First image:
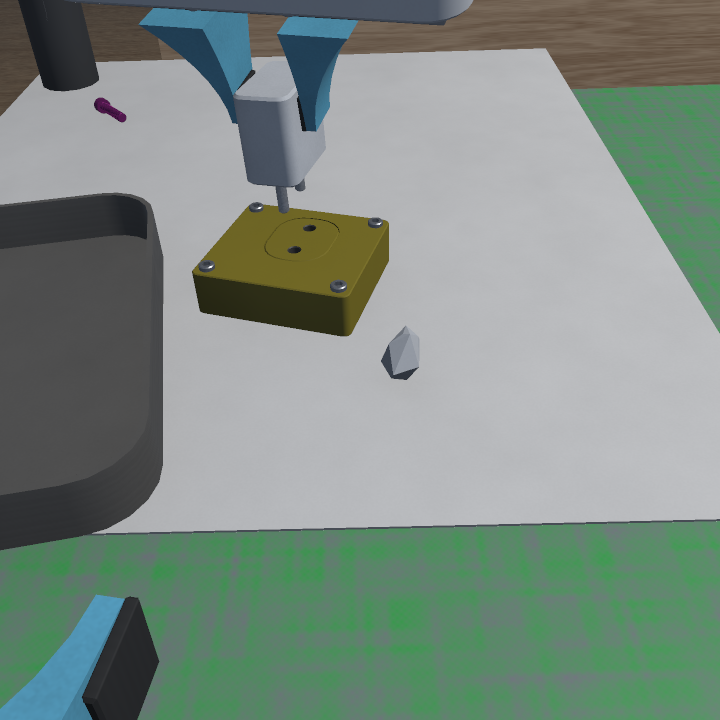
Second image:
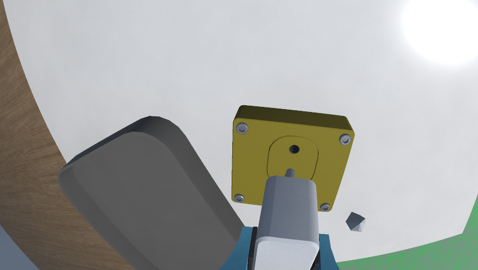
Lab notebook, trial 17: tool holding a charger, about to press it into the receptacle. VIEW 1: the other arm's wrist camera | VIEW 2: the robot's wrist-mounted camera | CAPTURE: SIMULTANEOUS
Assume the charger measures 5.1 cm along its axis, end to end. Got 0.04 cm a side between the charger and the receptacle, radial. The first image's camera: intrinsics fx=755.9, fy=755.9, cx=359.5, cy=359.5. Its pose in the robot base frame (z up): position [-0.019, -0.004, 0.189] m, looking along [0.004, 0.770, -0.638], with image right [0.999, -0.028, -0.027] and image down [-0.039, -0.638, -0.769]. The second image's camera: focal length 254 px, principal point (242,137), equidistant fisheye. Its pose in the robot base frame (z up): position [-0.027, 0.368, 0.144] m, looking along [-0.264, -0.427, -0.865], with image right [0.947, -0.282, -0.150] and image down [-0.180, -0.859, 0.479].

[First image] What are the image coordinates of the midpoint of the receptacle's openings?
(302,238)
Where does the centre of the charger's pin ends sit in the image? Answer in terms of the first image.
(292,200)
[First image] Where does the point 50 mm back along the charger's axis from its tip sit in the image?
(276,81)
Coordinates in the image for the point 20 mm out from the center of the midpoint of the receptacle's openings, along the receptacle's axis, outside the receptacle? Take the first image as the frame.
(298,197)
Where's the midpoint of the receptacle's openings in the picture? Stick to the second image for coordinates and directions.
(291,163)
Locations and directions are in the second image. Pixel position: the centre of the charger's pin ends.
(287,185)
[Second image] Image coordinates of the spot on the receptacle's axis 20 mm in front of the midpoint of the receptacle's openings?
(292,184)
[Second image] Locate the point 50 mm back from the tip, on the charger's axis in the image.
(281,267)
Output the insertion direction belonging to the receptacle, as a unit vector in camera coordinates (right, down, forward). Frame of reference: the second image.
[0.15, -0.48, 0.86]
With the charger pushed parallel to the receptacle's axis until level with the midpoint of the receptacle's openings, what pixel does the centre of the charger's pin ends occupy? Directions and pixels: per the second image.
(287,164)
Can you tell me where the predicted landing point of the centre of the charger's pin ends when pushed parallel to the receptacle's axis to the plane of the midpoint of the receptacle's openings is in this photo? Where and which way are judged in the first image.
(296,239)
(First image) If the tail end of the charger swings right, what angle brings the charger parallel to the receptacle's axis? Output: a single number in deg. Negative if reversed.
2
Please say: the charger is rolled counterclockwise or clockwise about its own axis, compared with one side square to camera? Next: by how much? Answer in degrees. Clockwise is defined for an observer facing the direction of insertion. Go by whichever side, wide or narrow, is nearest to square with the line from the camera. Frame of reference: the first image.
clockwise, 25°
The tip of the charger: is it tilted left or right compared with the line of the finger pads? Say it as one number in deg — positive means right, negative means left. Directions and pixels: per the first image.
2
